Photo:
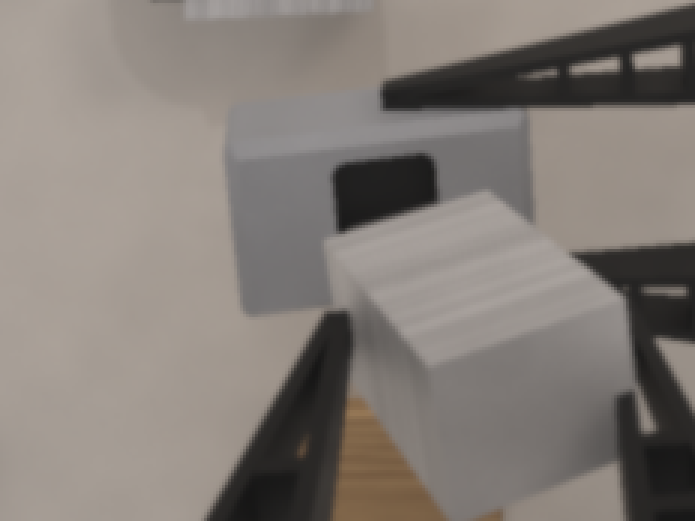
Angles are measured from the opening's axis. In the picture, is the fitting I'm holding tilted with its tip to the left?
Yes

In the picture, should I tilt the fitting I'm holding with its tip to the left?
No

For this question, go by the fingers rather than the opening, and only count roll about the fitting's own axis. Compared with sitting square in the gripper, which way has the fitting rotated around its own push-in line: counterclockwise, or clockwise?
It has rotated counterclockwise, by 5 degrees.

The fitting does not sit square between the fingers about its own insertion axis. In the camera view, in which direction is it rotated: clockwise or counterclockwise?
Counterclockwise

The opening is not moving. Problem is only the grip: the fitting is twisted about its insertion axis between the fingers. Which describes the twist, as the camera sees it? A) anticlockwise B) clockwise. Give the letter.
A

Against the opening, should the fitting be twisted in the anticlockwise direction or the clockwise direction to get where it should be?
clockwise

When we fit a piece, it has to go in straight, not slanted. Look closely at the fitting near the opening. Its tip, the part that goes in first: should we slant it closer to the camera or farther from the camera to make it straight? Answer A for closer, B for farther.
A

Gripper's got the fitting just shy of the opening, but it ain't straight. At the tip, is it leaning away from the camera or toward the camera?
Away

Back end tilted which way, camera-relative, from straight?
Toward the camera.

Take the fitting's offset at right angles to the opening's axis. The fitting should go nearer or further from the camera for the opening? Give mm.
Further, 7.9 mm.

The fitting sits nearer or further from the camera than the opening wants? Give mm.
Nearer, 7.9 mm.
